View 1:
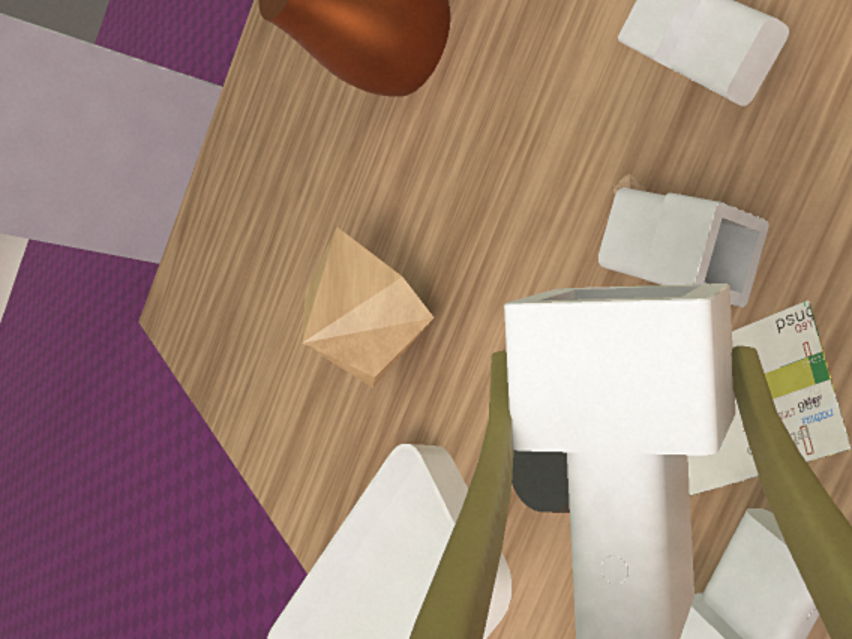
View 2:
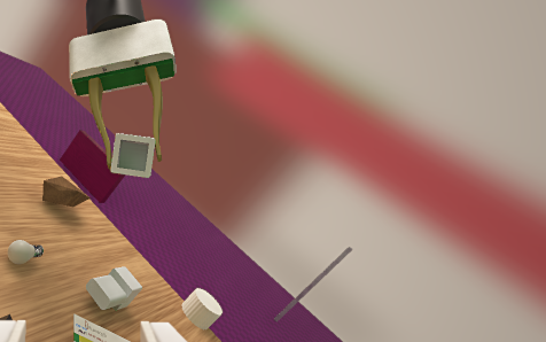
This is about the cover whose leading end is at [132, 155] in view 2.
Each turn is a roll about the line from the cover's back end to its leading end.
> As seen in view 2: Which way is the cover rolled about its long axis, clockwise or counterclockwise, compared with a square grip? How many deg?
clockwise, 17.7°

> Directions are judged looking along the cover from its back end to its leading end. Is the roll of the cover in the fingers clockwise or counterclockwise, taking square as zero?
counterclockwise

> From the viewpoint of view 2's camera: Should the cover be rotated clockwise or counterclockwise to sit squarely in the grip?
counterclockwise
